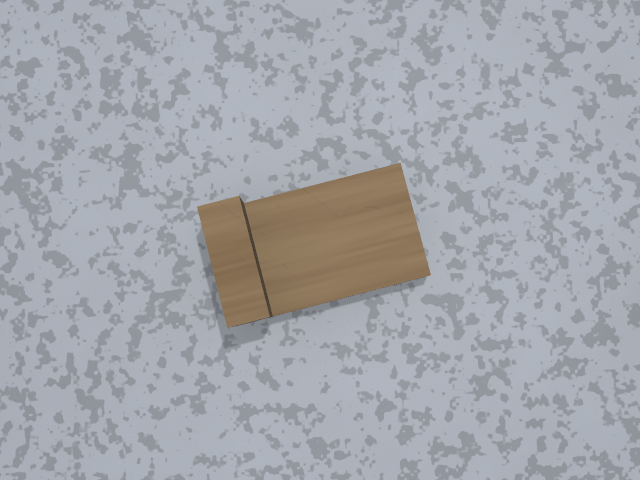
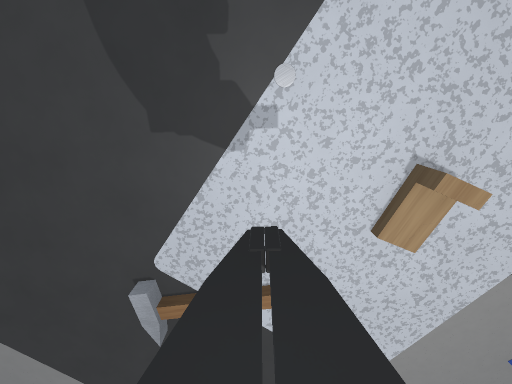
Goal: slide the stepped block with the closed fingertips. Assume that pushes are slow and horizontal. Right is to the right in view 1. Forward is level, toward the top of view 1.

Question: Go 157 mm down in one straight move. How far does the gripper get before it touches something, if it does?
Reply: About 138 mm
